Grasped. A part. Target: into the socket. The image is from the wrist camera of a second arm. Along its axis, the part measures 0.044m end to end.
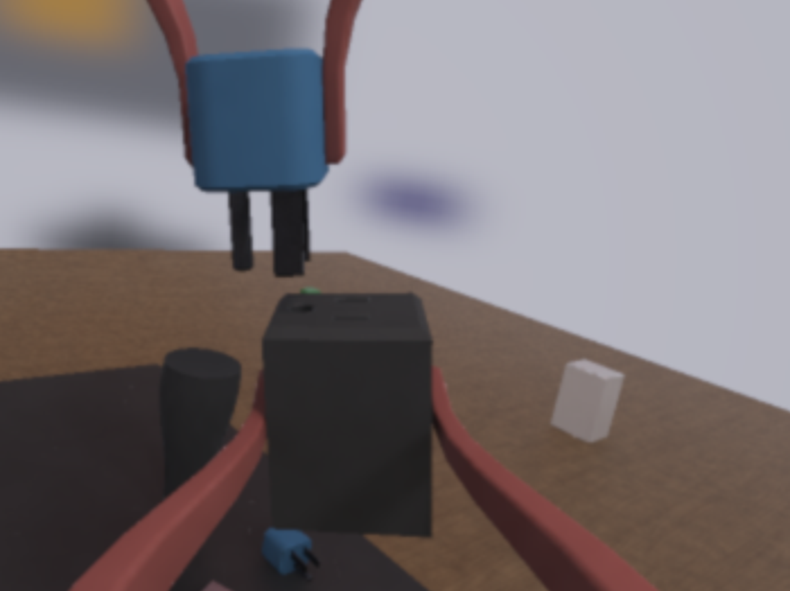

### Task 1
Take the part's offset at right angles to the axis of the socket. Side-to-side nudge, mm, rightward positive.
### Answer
12.3 mm
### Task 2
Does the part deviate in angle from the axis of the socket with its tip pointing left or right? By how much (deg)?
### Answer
0 degrees
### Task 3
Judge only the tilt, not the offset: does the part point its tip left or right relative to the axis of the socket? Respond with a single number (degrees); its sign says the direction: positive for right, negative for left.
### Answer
0
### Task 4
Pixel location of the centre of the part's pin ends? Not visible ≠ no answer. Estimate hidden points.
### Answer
(269, 269)
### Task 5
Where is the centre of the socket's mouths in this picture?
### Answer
(328, 307)
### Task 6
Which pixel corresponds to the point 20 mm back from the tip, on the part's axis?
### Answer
(265, 177)
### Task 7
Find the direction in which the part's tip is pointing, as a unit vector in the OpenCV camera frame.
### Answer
[0.05, 0.97, 0.22]
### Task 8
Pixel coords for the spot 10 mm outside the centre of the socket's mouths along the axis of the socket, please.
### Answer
(326, 263)
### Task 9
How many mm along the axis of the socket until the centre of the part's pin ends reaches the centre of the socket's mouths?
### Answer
8.9 mm
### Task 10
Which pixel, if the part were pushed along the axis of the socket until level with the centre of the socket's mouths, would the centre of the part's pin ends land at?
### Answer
(271, 308)
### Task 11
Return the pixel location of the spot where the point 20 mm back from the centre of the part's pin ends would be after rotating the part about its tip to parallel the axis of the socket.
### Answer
(265, 177)
